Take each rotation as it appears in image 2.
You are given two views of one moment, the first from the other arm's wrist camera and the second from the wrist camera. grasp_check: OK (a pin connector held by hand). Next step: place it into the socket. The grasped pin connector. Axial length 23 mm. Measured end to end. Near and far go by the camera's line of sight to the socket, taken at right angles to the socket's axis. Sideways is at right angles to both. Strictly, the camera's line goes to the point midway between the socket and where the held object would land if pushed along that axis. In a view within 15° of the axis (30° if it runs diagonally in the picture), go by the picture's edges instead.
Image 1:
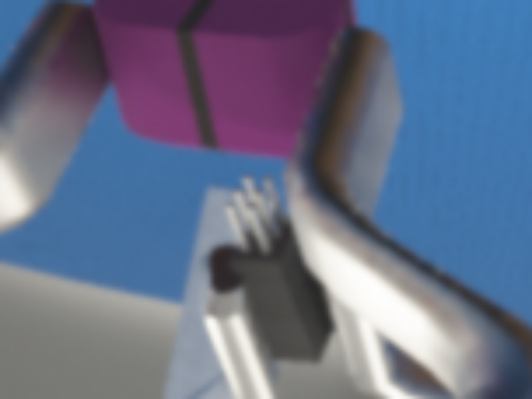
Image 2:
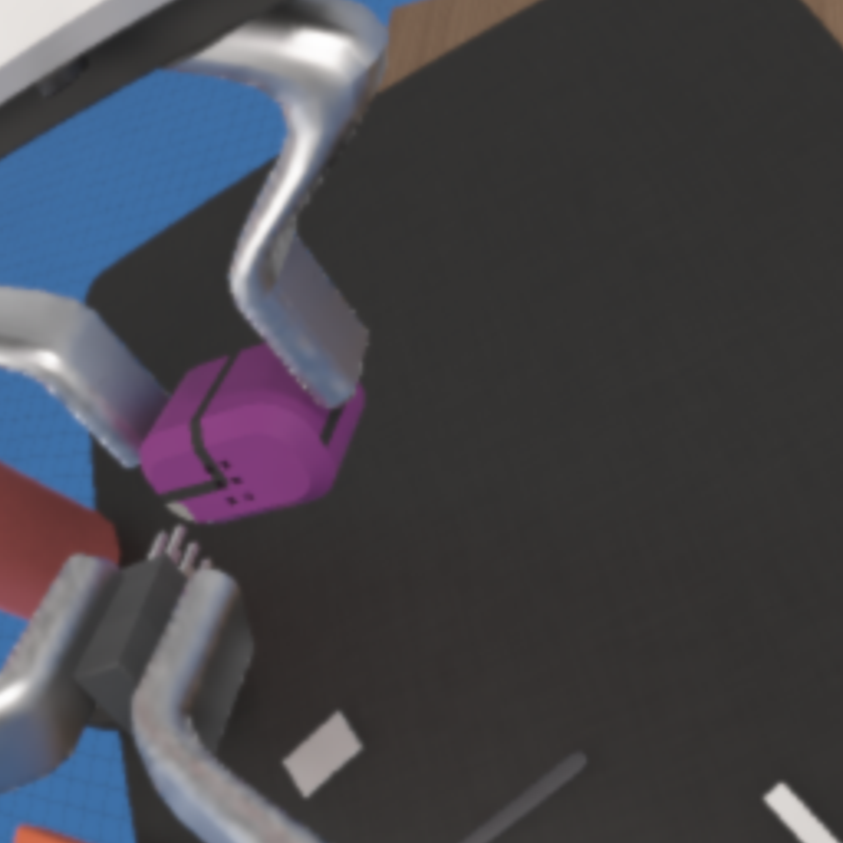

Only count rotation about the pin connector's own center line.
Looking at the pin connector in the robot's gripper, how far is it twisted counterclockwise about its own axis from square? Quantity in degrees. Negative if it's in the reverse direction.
26
